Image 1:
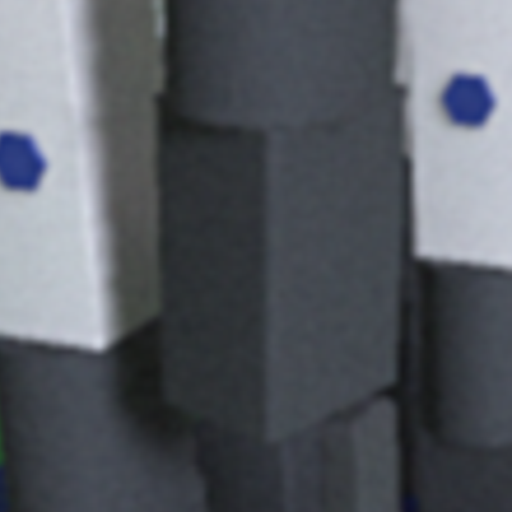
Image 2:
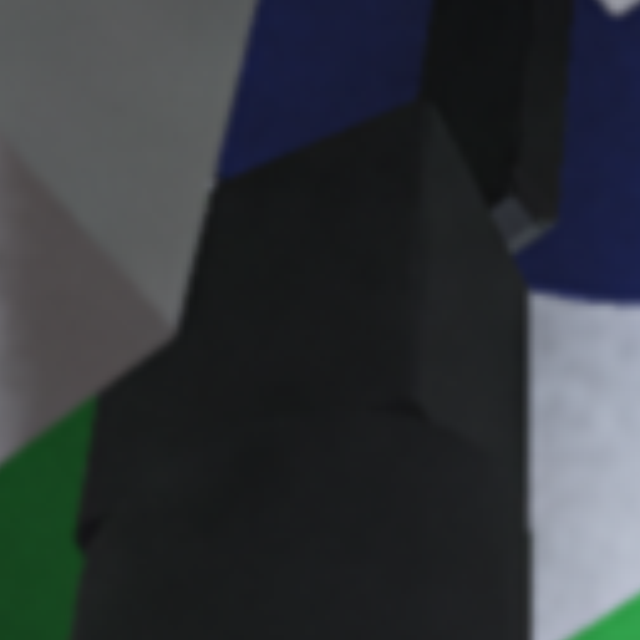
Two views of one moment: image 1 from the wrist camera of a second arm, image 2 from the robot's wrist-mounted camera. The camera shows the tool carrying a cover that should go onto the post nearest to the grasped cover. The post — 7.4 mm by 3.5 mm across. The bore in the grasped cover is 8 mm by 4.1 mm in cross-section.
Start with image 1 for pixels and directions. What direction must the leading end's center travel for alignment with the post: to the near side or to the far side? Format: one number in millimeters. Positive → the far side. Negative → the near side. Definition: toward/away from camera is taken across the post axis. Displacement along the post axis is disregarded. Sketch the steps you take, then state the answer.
Image 1: leading end at (281, 391), post at (358, 409)
Image 2: leading end at (329, 261), post at (474, 244)
Let g be the gap along the axis, d the offset away from image 1's camera, and s the offset to the right in image 1
s ≈ -6.1 mm
In image 1 it looks 1.6 mm out along the axis: 0.91 g + 0.4 d + 0.01 s = 1.6
In image 2 it looks 1.6 mm out along the axis: 0.43 g - 0.86 d + 0.27 s = 1.6
Solving: g = 2.9 mm, d = -2.3 mm
So: 2.3
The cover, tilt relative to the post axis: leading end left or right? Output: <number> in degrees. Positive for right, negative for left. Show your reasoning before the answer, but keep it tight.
Leading end at (281, 391)
20 mm back along its center line: (282, 150)
If it were straight, that would be at (266, 146)
The difference has a component of 16.8 px right
At about 13.52 px/mm, that's 16.8 / 13.52 = 1.2 mm
Its tail end leans asin(1.2 / 20) = 3° that way, so its leading end points left
So: -3
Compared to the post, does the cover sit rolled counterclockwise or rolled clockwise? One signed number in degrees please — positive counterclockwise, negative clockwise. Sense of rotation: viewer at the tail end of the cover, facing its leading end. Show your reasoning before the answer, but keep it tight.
Across its leading end, its midline runs from (227, 370) to (337, 414)
Matched to the post, that would run from (217, 376) to (347, 407)
So it's rolled about 13° clockwise
So: -13
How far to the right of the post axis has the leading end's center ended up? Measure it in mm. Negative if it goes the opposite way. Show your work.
Leading end at (281, 391), post at (358, 409)
Gap along the axis ≈ 2.9 mm
Pushed straight on, it lands at (283, 424)
Its miss has a component of 75.4 px left
Scale that way ≈ 12.45 px/mm
Offset = 75.4 / 12.45 = 6.1 mm
So: -6.1
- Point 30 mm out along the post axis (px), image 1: (342, 42)
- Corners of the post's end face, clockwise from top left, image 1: (326, 422), (361, 392), (389, 396), (354, 426)
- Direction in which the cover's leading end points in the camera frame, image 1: [-0.07, 0.89, 0.45]
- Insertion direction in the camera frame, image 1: [0.00, 0.91, 0.41]
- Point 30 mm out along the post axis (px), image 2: (437, 575)
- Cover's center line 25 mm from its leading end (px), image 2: (303, 578)
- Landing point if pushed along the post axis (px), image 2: (334, 234)
